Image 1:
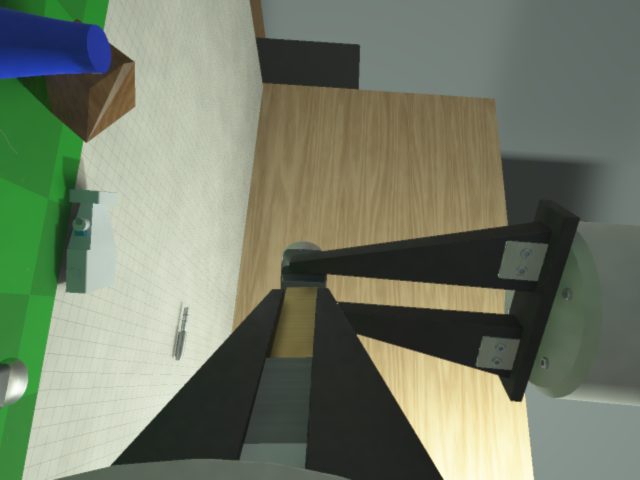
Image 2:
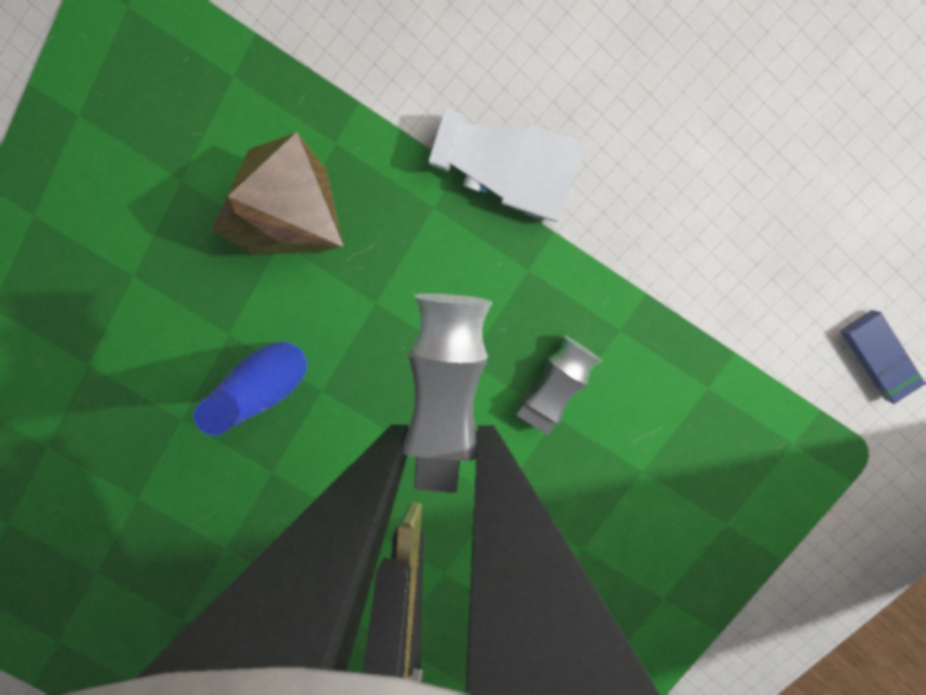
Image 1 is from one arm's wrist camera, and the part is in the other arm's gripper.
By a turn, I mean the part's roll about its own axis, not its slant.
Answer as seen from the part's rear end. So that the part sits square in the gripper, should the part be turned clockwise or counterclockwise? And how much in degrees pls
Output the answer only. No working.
0°
